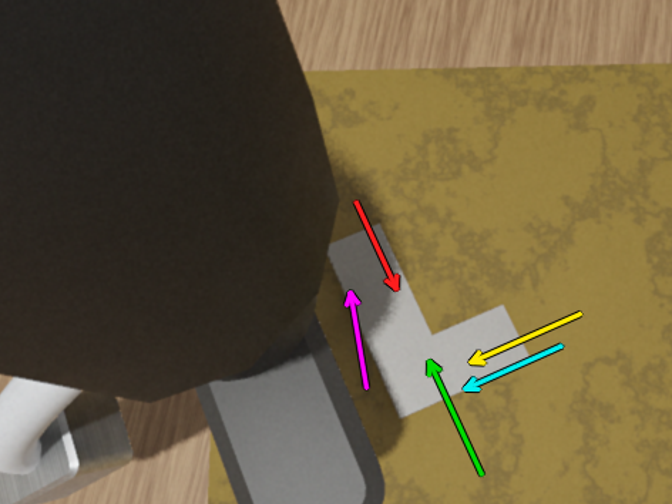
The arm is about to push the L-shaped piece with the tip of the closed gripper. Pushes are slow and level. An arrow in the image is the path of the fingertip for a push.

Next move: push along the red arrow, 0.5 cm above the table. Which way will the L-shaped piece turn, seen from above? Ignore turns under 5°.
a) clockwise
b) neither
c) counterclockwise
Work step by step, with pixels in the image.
The push goes from (356, 202) to (396, 288).
In the image, it goes mostly down.
The center of mass is at (415, 328).
The push's line passes through the center of mass.
Pushing down, through the center of mass, slides it with almost no turn.
Answer: b
